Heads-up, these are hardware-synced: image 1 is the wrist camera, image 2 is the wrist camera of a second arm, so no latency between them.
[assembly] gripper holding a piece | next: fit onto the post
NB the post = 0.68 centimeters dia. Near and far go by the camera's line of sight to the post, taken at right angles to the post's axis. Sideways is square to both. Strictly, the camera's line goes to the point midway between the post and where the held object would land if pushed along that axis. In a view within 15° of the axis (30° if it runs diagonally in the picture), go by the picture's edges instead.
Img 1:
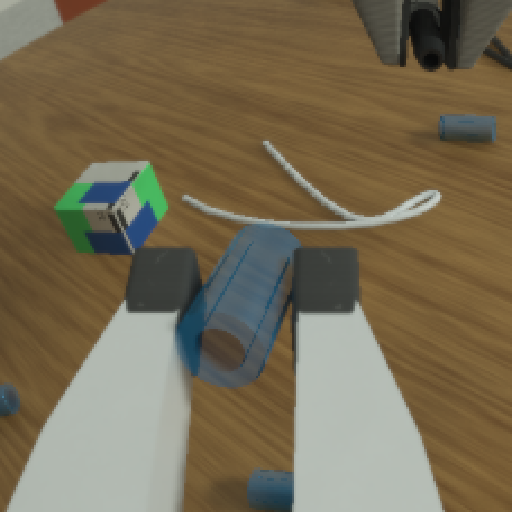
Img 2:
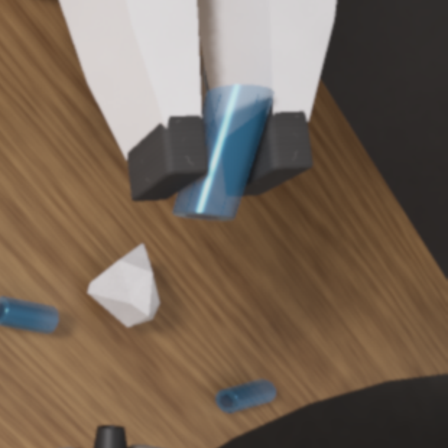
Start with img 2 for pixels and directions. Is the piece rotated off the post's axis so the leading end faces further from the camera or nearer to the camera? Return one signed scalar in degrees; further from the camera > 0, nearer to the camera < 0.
+6
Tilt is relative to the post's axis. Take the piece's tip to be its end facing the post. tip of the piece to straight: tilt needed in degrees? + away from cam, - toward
-6°
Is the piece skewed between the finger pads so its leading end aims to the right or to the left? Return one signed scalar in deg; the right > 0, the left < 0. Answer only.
-11
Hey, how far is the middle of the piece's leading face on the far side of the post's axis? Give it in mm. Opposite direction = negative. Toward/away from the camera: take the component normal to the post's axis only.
+28.0
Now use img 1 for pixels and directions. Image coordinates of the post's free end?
[431, 60]
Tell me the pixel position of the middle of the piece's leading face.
[267, 256]
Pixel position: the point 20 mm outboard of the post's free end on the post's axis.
[441, 107]
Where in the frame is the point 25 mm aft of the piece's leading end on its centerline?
[221, 346]
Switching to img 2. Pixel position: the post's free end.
[110, 426]
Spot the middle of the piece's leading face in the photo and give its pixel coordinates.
[202, 216]
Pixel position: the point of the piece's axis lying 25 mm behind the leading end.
[237, 99]
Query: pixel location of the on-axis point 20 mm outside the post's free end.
[111, 331]
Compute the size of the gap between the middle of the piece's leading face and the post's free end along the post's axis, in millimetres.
46.3 mm
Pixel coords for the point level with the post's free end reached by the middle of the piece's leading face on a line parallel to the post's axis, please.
[197, 412]
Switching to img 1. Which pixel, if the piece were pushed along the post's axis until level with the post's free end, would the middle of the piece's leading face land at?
[288, 114]
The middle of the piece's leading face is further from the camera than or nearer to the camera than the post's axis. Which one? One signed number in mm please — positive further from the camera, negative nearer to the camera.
+12.6
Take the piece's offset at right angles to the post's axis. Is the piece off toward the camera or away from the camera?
away from the camera
